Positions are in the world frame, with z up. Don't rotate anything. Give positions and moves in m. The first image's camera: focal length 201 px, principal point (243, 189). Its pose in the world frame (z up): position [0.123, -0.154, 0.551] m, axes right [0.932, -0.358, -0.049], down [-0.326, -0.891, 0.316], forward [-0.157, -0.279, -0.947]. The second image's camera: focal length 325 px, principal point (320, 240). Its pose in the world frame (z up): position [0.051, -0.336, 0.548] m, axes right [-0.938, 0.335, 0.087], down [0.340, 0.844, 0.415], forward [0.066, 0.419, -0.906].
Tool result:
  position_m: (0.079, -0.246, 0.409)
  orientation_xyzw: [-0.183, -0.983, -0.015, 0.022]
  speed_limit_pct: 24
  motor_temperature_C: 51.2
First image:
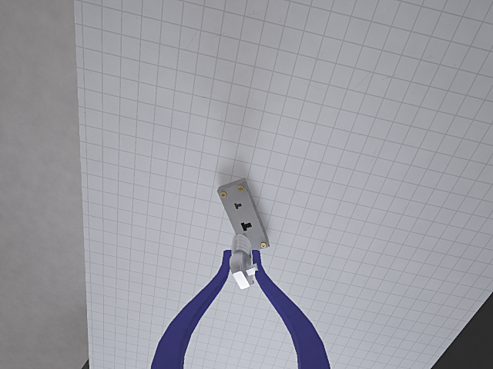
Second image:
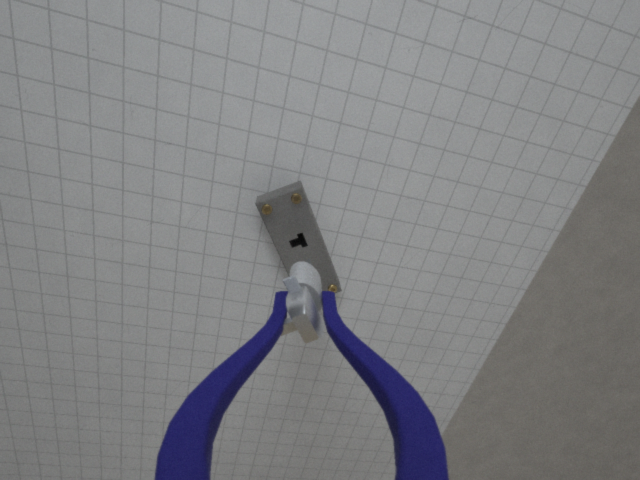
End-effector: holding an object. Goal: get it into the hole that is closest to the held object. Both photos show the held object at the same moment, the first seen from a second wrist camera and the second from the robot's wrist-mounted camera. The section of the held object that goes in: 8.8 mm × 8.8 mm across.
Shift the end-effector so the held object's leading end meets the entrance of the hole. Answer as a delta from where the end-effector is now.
(0.002, -0.005, -0.027)

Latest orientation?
[-0.183, -0.983, -0.015, 0.022]

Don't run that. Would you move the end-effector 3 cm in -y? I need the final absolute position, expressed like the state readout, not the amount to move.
(0.079, -0.276, 0.409)
